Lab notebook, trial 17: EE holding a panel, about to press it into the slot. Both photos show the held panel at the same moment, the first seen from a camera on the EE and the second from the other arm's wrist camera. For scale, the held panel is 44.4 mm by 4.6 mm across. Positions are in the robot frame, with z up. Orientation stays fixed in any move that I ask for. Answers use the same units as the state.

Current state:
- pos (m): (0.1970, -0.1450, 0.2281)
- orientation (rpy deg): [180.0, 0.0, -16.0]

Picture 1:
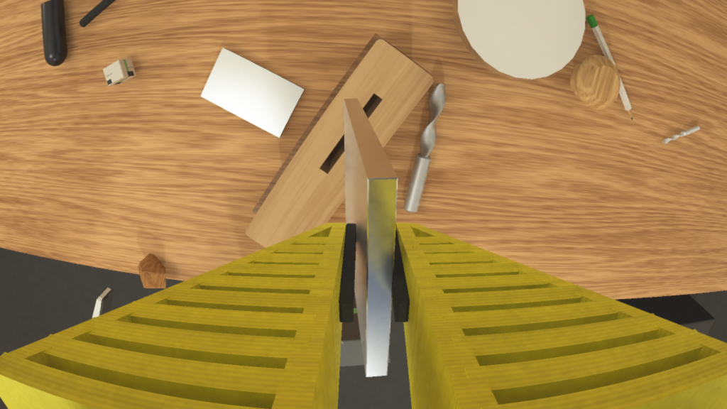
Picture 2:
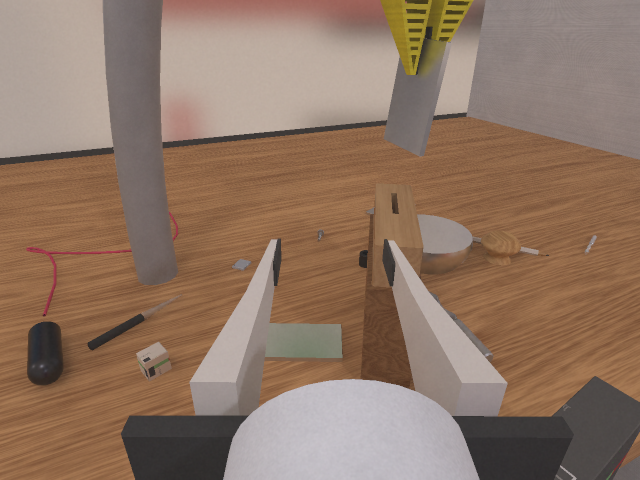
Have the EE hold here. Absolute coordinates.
(0.1970, -0.1450, 0.2281)
